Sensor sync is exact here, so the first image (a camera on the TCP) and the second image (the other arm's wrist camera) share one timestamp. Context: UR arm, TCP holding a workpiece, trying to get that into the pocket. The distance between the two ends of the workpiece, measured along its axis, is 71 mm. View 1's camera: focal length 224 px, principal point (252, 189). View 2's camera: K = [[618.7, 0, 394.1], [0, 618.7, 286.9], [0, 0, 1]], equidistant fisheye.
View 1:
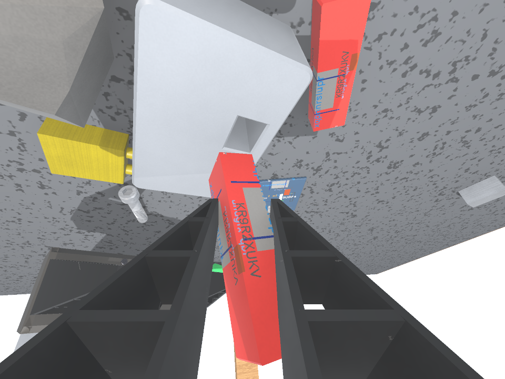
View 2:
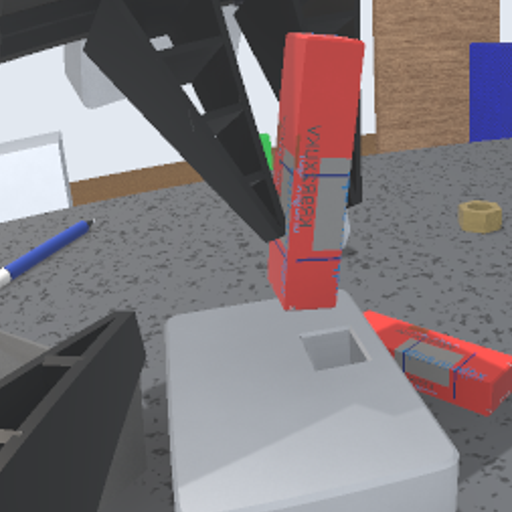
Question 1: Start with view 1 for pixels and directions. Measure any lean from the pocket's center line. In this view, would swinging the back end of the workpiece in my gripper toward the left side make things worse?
No
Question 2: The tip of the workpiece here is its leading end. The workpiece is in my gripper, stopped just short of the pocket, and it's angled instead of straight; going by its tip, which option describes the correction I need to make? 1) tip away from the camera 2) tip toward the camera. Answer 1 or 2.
1
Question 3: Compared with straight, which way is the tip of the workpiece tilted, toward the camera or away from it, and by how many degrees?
Toward the camera, 6°
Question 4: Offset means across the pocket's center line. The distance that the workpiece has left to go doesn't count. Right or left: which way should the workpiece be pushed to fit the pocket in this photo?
It should be pushed to the right.
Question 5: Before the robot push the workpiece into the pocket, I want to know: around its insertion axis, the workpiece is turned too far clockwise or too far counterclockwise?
Too far counterclockwise
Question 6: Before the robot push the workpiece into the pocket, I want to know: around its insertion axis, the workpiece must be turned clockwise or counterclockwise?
Clockwise
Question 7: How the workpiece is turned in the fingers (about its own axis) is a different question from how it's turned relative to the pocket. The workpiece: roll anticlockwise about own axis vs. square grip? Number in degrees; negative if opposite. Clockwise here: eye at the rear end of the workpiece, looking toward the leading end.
-21
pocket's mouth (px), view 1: (244, 137)
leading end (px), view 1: (228, 166)
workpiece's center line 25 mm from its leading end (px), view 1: (239, 216)
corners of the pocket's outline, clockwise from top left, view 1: (238, 117), (267, 125), (250, 154), (224, 148)
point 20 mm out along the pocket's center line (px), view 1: (248, 167)
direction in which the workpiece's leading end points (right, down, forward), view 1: [-0.22, -0.86, 0.46]
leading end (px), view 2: (300, 294)
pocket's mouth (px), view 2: (334, 346)
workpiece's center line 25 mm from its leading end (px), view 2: (306, 210)
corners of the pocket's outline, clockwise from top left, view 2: (302, 334), (348, 326), (368, 359), (317, 368)
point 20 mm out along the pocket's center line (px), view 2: (329, 286)
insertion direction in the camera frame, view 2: [0.02, 0.91, 0.42]
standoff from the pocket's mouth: 20 mm
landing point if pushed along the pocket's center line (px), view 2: (306, 354)
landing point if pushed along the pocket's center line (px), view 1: (226, 135)
